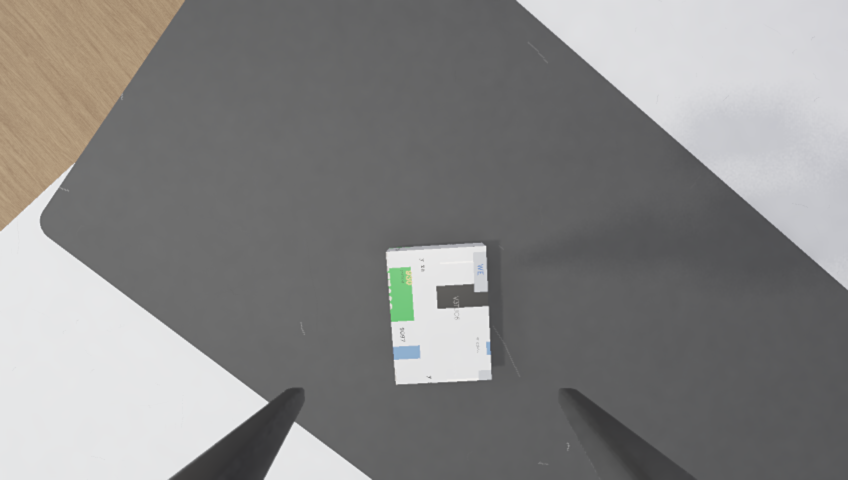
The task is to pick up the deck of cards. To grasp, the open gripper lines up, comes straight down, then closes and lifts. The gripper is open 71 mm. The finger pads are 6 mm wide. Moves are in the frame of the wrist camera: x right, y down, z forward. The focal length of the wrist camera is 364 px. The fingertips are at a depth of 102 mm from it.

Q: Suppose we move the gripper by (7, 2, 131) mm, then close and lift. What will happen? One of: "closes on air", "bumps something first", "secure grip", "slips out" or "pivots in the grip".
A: secure grip

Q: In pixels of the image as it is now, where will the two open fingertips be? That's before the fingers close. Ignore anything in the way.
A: (383, 311) and (494, 310)

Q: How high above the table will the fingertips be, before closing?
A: 10 mm
